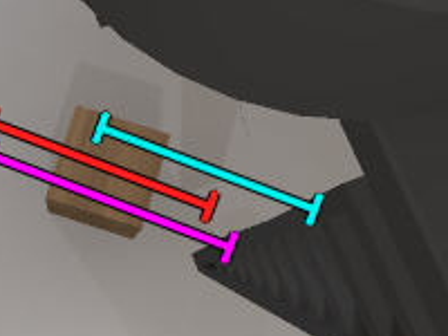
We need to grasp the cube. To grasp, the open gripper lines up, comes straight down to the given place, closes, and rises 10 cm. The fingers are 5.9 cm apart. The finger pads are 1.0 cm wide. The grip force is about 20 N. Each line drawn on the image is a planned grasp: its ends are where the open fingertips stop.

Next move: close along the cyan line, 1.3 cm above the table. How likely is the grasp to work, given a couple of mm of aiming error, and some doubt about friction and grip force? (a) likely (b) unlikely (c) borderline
b
